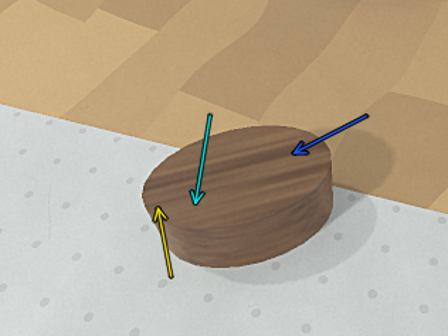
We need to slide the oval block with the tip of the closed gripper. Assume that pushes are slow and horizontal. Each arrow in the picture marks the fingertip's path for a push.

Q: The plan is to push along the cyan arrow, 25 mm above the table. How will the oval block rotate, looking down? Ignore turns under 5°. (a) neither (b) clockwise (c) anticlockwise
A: c
